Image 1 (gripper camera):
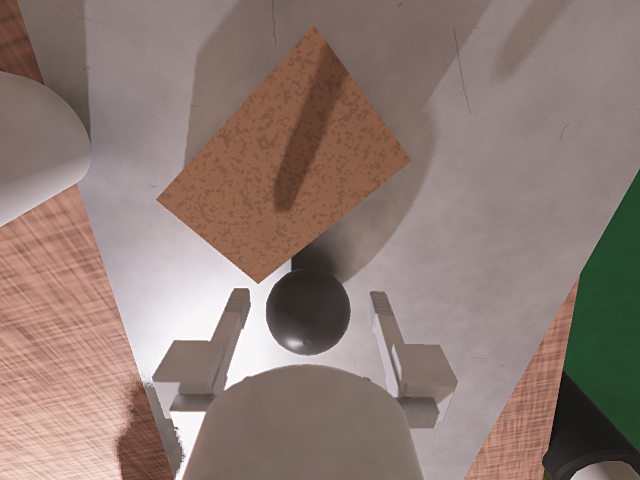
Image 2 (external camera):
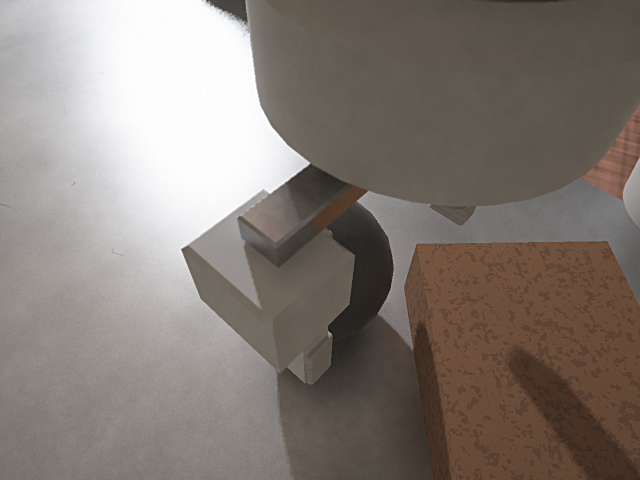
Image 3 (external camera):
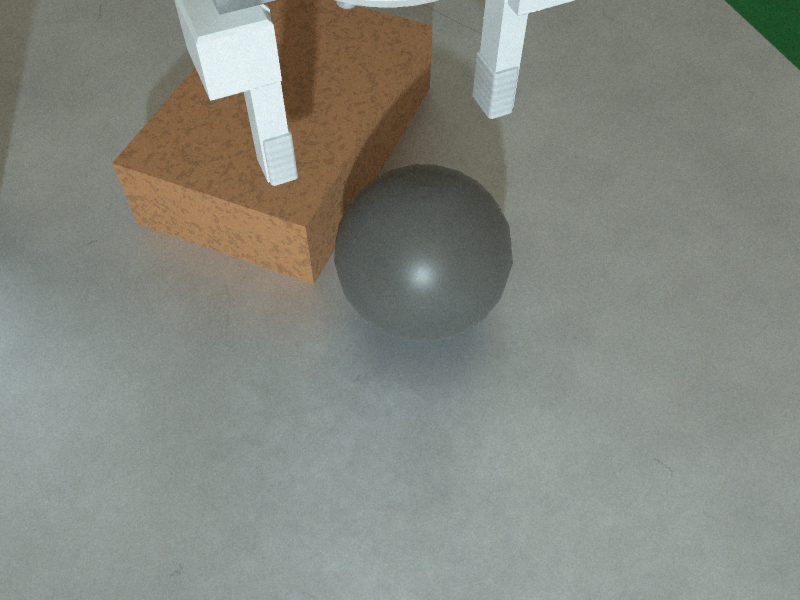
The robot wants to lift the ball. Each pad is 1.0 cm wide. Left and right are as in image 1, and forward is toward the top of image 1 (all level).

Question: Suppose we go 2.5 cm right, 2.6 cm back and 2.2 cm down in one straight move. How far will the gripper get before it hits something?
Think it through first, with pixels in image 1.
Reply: Path of the gripper's tip: (309, 299) to (350, 309)
Height above the table: 5.2 cm to 2.9 cm
After 1.9 cm, a finger hits the ball at (275, 311).
Answer: About 1.9 cm
